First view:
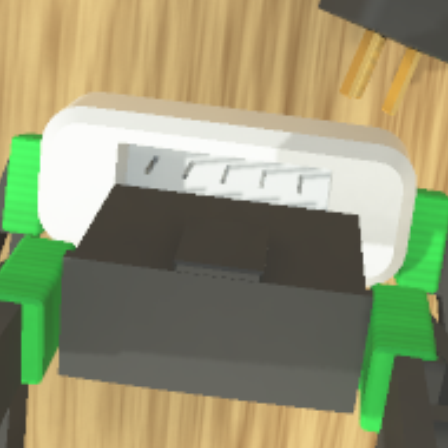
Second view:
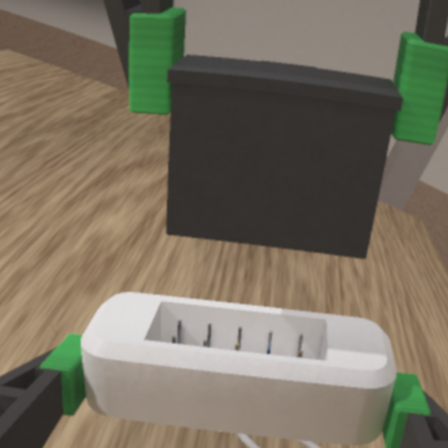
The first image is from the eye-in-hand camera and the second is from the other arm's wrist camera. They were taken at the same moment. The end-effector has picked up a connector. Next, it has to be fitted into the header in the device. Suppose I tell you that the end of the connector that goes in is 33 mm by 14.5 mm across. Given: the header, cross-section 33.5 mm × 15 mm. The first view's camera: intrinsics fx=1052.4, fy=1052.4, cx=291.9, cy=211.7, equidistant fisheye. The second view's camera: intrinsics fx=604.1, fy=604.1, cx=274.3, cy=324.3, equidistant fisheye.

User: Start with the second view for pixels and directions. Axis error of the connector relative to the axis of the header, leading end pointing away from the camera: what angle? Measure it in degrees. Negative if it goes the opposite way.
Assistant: 3.6
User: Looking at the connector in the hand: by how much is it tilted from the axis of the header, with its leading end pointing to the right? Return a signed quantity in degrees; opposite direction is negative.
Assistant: -0.7
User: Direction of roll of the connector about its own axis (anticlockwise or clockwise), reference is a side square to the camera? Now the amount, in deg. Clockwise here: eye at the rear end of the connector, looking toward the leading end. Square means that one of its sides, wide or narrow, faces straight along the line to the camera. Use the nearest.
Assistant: 1.0° clockwise
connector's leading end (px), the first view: (230, 248)
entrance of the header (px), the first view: (219, 202)
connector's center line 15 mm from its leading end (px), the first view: (220, 293)
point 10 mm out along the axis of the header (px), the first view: (212, 220)
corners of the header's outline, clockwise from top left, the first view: (117, 142), (333, 170), (320, 262), (110, 234)
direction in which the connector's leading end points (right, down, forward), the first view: [0.03, -0.33, 0.94]
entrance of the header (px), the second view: (239, 329)
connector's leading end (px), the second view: (268, 228)
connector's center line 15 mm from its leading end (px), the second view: (278, 146)
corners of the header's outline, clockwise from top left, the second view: (161, 300), (326, 319), (328, 361), (143, 340)
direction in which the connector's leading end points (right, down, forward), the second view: [-0.11, 0.82, 0.56]
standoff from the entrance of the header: 21 mm
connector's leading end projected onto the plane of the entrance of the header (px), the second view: (258, 331)
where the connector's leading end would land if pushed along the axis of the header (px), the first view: (242, 207)
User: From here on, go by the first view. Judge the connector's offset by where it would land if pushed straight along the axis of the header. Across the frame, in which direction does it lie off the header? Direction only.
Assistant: right
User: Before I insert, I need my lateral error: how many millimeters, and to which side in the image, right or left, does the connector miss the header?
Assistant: 4 mm, right
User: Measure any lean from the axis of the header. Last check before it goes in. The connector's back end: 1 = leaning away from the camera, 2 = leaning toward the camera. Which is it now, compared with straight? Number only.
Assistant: 1
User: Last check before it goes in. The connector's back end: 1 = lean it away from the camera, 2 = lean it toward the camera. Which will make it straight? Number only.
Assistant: 2
